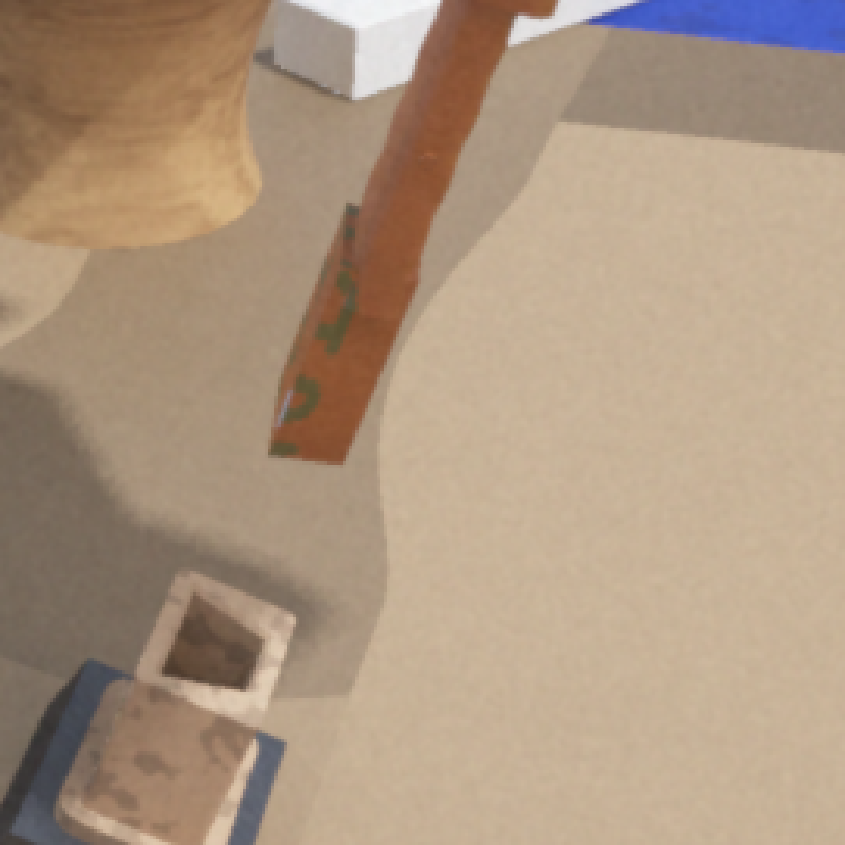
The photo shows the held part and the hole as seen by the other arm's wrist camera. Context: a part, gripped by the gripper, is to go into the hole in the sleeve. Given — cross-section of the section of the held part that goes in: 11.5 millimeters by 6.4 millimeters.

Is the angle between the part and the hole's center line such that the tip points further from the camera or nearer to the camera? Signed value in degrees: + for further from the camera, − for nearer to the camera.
0
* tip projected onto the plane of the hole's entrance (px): [206, 659]
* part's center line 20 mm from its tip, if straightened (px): [397, 234]
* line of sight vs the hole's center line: 52 degrees
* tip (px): [308, 431]

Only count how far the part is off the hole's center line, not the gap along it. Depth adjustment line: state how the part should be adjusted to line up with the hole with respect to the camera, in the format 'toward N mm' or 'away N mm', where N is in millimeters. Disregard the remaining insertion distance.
away 3 mm

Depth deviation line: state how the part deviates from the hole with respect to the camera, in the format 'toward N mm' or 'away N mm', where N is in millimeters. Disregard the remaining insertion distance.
toward 3 mm
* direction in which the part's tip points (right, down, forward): [-0.28, 0.77, 0.57]

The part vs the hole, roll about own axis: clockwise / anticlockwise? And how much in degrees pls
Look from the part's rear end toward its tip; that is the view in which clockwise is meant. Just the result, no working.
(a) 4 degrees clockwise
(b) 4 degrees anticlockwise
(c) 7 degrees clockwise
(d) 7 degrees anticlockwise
d
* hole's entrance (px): [218, 645]

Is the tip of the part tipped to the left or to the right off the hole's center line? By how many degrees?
2 degrees right

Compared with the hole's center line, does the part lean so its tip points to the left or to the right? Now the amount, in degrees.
2 degrees right
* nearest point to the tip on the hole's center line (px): [320, 418]
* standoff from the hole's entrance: 26 mm
